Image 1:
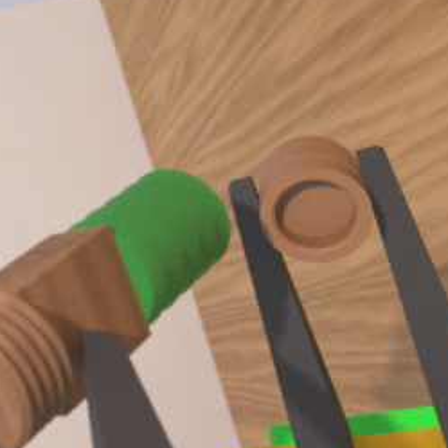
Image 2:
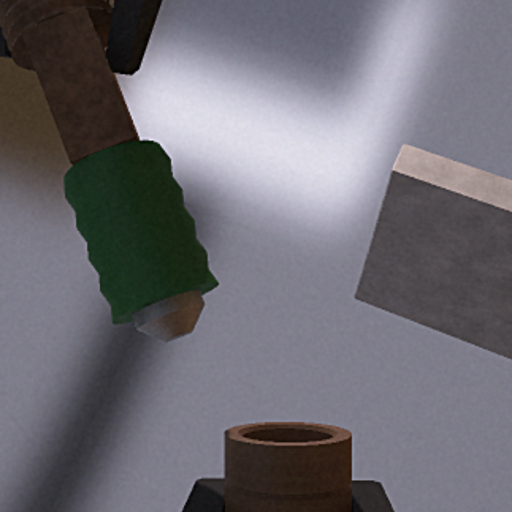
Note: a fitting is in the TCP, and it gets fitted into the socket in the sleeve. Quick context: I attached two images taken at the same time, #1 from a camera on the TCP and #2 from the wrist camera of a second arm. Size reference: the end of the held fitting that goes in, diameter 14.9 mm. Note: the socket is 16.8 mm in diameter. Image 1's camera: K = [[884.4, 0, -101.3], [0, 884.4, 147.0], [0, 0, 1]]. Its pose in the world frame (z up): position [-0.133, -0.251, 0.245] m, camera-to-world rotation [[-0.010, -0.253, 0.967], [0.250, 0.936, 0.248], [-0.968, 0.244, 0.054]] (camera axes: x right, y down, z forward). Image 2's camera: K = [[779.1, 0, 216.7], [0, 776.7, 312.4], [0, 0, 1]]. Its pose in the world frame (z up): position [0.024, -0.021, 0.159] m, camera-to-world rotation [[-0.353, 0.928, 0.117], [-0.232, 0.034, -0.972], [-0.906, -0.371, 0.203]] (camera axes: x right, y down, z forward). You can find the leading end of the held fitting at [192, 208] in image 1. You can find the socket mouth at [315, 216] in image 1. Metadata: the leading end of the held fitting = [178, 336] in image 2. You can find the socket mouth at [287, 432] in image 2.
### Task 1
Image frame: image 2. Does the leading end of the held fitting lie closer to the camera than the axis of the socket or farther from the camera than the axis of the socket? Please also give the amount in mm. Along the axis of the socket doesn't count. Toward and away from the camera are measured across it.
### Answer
farther, 16.8 mm

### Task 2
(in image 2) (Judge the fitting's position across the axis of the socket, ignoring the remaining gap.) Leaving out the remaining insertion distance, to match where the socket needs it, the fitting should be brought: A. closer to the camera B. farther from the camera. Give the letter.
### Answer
A

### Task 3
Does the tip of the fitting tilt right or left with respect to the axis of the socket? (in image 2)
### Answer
right

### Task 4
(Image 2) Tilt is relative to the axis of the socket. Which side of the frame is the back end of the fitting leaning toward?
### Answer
Left

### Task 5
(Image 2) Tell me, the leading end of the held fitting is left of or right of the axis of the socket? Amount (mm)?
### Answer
left, 21.0 mm

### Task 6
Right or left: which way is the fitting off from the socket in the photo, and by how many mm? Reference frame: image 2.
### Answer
Left, 21.0 mm

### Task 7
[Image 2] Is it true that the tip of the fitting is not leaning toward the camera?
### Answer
No

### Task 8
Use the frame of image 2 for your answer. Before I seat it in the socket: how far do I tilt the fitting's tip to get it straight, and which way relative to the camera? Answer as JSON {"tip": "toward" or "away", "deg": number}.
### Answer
{"tip": "away", "deg": 7.1}
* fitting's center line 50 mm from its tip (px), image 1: [68, 309]
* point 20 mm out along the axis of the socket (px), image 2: [287, 324]
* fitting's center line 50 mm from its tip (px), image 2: [94, 116]
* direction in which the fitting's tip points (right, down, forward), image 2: [0.36, 0.93, -0.09]
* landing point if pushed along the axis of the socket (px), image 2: [179, 417]
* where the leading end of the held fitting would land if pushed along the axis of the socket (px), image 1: [196, 180]
